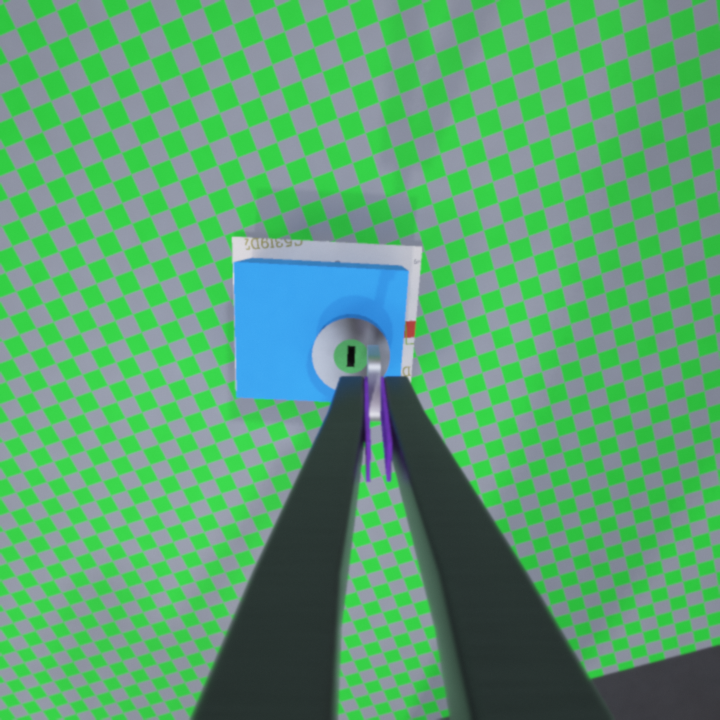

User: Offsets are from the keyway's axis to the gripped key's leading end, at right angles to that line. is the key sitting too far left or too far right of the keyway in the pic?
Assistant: too far right
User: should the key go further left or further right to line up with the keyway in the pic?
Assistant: further left
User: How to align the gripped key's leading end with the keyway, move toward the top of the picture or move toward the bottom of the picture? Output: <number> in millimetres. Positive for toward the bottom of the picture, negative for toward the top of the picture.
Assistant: 2.9
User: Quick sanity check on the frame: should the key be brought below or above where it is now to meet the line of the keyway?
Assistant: Below
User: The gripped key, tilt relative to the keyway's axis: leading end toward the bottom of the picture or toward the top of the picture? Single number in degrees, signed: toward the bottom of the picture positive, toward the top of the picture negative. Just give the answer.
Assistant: 0
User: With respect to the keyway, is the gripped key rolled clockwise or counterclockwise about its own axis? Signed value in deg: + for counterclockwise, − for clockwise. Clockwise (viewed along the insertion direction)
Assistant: 3
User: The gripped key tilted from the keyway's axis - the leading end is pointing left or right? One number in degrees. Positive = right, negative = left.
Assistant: 0
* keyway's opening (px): (351, 356)
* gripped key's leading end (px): (370, 350)
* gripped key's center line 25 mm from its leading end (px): (371, 368)
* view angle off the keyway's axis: 15°
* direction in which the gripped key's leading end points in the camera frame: [0.00, -0.27, 0.96]
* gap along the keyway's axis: 1.5 mm
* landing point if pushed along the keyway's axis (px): (370, 349)
